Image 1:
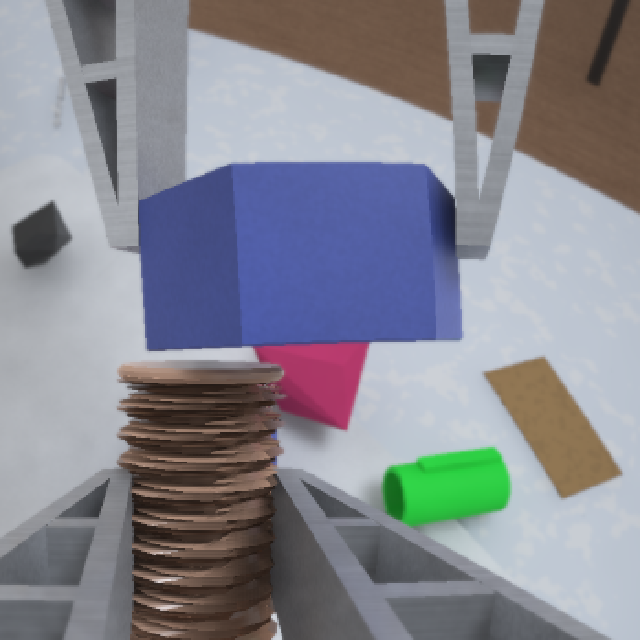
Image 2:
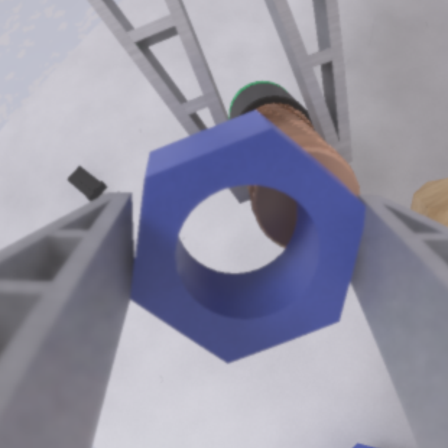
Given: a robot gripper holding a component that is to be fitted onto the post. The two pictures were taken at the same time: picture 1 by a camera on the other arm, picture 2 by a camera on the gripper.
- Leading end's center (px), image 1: (310,344)
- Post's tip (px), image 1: (201,364)
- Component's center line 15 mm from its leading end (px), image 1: (304,234)
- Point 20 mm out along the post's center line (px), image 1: (201,220)
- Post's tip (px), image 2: (307,202)
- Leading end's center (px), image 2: (237,216)
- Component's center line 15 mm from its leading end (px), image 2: (245,243)
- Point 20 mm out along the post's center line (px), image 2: (324,235)
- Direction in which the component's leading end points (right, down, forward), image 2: [-0.07, -0.33, 0.94]
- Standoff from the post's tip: 3.1 mm
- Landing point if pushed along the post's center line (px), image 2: (236,212)
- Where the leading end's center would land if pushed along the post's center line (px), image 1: (310,366)
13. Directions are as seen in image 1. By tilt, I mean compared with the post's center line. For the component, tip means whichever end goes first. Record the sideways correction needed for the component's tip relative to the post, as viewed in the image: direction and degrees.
Left, 3.6°
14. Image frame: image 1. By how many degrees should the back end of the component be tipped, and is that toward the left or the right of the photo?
3.6°, toward the right.
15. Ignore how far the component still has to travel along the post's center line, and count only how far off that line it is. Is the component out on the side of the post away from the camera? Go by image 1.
No
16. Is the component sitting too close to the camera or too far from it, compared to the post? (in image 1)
Too close
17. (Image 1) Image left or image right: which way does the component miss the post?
Image right
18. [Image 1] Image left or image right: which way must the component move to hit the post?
Image left
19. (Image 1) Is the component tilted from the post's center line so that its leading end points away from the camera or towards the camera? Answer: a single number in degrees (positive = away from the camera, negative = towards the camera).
-1.3
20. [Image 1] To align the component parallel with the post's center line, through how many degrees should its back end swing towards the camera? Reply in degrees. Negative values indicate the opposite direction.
1.3
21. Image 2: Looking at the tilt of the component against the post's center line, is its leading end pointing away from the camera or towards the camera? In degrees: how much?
1.5° towards
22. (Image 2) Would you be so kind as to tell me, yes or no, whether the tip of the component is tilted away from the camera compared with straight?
No
